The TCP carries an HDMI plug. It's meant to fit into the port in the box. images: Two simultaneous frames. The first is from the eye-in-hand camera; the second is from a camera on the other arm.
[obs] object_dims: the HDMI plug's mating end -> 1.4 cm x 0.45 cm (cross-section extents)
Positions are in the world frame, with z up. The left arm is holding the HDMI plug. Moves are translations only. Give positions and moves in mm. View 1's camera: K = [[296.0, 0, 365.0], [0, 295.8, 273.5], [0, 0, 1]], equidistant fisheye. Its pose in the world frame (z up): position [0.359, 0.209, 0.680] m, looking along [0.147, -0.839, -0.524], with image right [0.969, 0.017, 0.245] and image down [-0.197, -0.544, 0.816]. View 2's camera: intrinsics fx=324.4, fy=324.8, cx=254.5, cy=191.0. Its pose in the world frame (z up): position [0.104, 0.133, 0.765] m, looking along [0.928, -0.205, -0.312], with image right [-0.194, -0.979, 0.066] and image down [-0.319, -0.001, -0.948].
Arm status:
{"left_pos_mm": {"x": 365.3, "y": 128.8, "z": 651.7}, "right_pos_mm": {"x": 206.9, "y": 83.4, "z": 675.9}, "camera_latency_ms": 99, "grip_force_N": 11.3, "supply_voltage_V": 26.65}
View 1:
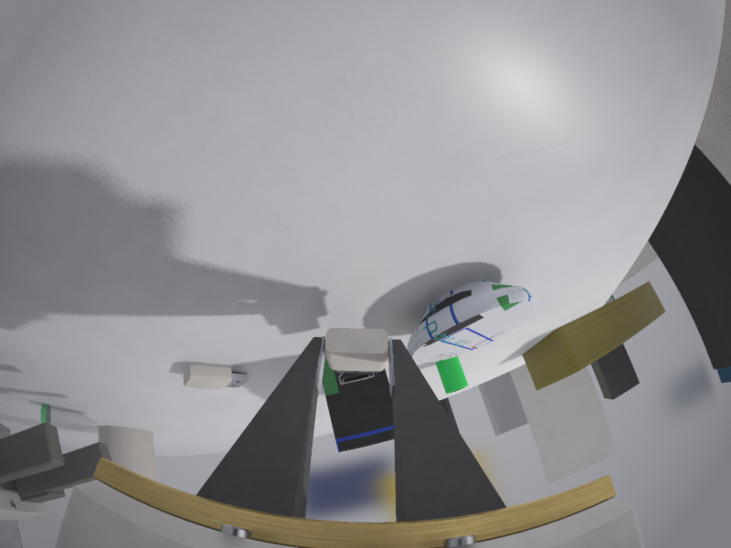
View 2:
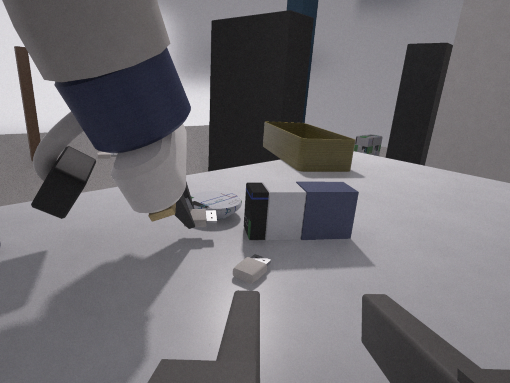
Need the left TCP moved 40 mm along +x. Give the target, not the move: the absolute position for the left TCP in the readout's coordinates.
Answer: {"x": 405.3, "y": 128.8, "z": 651.7}
